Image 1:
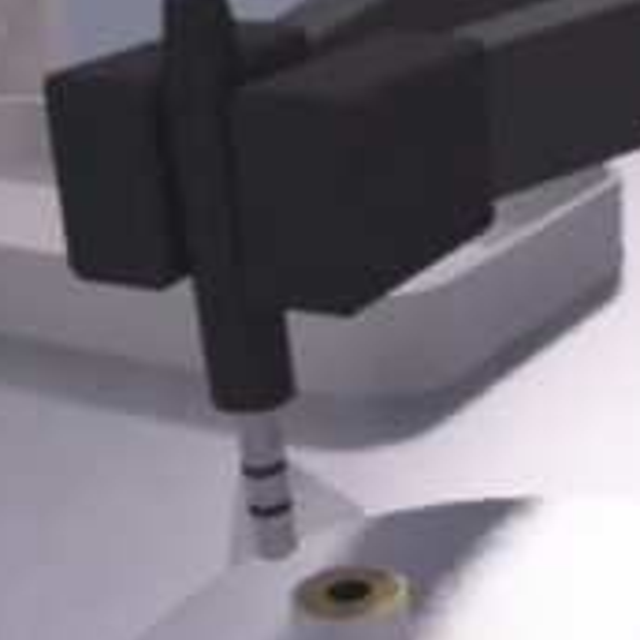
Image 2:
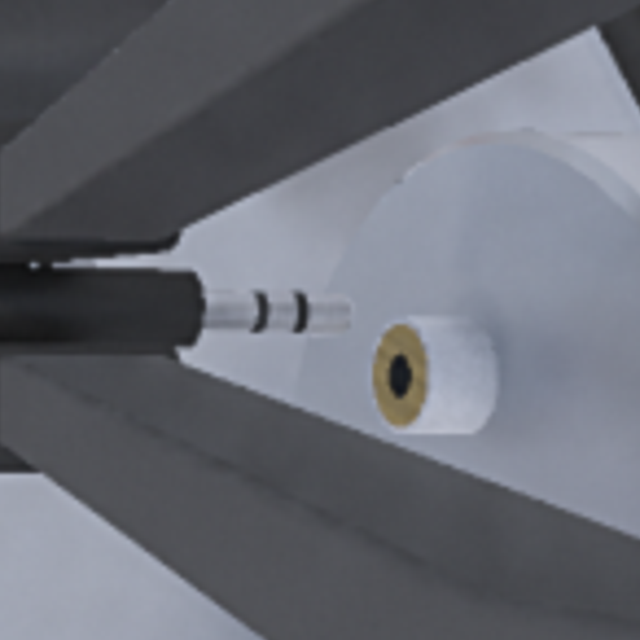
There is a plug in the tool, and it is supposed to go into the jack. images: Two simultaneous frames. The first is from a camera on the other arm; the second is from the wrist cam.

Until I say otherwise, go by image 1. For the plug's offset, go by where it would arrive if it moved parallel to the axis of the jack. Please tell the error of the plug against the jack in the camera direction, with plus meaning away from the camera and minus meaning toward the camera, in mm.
+1 mm
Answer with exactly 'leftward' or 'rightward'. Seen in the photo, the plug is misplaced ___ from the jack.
leftward
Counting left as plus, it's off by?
5 mm
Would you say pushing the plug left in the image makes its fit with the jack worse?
Yes
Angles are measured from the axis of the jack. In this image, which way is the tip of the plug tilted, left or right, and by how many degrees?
Right, 2 degrees
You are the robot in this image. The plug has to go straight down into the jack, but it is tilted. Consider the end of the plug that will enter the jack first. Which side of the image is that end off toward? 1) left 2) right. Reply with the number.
2
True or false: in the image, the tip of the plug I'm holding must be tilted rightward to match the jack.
False
